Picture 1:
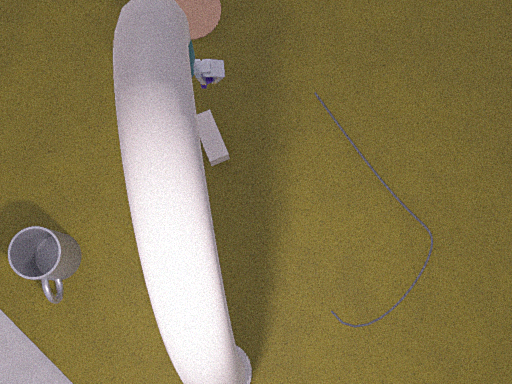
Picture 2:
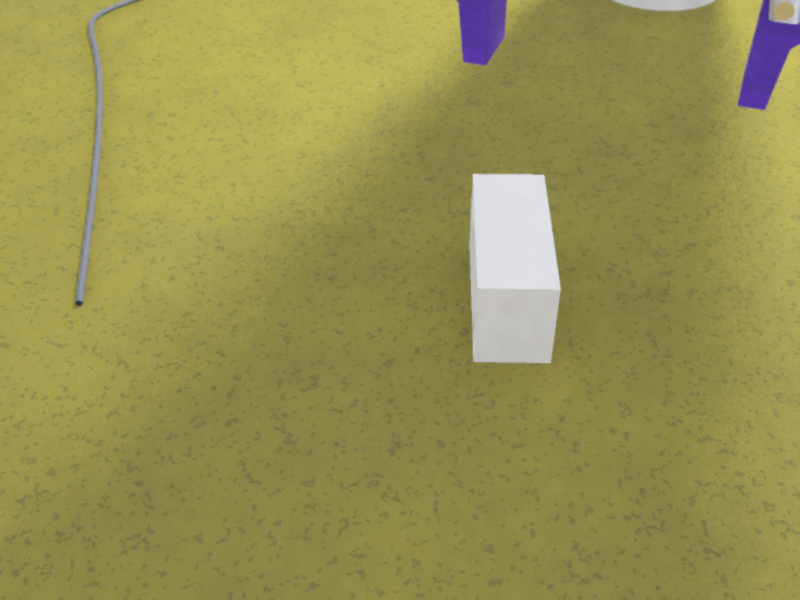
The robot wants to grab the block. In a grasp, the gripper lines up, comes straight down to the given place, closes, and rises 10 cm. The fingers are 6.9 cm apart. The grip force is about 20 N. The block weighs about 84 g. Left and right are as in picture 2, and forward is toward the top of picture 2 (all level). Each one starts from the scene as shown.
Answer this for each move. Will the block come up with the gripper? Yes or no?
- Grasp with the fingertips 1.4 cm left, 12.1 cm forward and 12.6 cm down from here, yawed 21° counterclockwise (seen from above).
No
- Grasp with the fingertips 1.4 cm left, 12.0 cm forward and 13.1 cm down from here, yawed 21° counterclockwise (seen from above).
No
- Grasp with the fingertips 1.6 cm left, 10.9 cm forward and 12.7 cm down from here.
No
